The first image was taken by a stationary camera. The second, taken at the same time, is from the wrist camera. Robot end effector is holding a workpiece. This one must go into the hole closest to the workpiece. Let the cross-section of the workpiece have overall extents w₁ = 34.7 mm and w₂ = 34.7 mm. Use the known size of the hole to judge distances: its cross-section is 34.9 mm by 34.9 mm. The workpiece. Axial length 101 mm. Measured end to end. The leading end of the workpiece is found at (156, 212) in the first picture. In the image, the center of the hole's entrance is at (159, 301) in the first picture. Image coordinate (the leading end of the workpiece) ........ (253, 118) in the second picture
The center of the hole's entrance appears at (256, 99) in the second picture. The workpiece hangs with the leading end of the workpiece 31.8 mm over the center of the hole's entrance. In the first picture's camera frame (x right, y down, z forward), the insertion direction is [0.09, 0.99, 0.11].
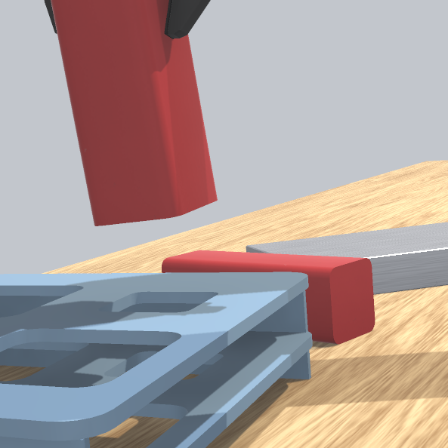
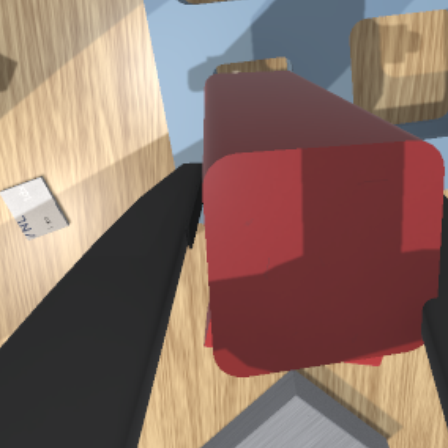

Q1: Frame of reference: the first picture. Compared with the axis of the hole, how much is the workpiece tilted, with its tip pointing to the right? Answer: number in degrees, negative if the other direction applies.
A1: 6
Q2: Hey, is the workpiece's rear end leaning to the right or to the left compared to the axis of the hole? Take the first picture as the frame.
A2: Left
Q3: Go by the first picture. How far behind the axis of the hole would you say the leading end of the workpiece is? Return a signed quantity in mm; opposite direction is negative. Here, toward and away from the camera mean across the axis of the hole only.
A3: -1.4
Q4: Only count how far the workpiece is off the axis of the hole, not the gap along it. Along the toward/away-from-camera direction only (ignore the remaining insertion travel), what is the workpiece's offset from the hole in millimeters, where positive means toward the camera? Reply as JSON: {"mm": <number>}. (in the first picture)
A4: {"mm": 1.4}
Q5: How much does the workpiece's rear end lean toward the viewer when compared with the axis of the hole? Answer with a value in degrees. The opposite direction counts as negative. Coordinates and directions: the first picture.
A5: 1
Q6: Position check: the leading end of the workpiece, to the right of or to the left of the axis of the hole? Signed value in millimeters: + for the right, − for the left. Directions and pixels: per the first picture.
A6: 1.8
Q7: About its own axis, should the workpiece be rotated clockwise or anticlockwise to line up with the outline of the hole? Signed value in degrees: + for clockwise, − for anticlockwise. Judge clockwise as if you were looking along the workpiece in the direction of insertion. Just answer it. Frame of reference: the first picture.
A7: -5
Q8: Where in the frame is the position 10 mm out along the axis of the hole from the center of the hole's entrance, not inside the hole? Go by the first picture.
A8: (156, 273)
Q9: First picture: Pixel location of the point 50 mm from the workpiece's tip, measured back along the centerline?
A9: (130, 70)
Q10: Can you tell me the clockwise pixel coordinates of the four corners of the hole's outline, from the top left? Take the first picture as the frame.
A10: (92, 311), (135, 291), (222, 291), (185, 312)
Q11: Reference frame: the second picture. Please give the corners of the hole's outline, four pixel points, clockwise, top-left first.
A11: (211, 65), (291, 55), (299, 131), (223, 141)
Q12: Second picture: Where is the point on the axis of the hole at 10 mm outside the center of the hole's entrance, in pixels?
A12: (257, 105)
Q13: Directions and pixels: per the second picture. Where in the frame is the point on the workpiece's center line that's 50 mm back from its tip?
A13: (274, 158)
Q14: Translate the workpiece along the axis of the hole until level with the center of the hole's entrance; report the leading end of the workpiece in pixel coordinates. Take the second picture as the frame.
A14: (251, 99)
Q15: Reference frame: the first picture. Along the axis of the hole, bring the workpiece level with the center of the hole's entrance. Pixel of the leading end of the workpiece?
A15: (164, 301)
